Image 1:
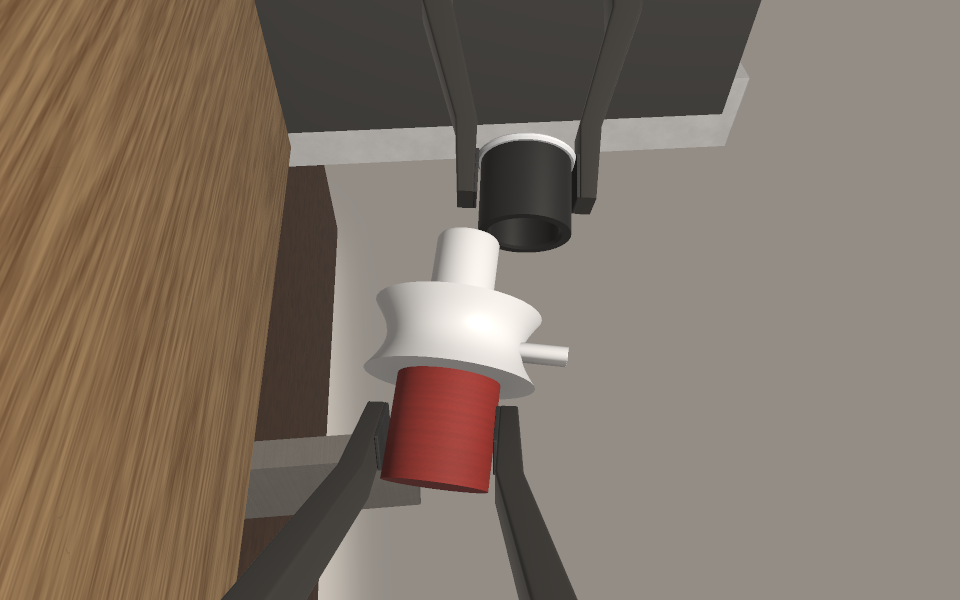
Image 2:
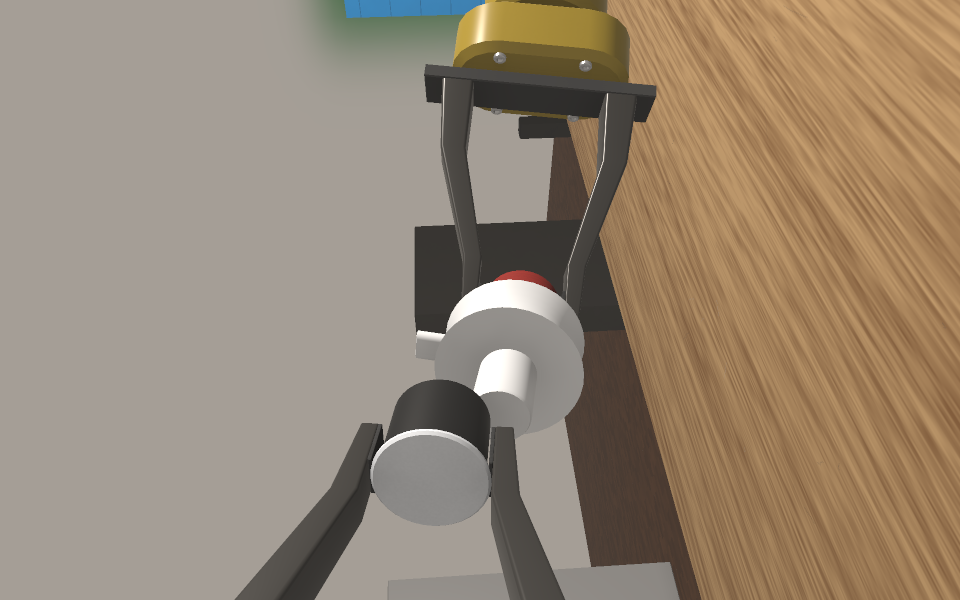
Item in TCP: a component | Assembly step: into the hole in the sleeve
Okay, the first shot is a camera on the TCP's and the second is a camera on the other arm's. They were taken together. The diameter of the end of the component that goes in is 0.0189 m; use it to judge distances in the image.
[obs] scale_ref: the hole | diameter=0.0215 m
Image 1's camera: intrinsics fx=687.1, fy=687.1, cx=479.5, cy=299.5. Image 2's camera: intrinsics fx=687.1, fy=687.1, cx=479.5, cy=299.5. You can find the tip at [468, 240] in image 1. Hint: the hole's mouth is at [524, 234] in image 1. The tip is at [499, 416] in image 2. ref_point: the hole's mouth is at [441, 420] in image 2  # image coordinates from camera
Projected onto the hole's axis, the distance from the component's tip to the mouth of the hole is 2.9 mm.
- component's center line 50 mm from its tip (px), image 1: [445, 403]
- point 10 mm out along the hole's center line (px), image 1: [523, 265]
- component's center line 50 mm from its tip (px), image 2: [516, 333]
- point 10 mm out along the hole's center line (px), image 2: [445, 400]
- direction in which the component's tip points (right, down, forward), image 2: [-0.14, 0.45, -0.88]
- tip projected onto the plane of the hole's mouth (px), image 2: [499, 422]
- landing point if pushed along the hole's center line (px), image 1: [469, 231]
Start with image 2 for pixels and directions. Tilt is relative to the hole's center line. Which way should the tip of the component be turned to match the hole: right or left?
Right
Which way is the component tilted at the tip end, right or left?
Left
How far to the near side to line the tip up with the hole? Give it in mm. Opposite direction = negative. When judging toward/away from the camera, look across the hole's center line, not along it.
-2
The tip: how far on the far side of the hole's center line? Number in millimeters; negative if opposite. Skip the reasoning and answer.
-2
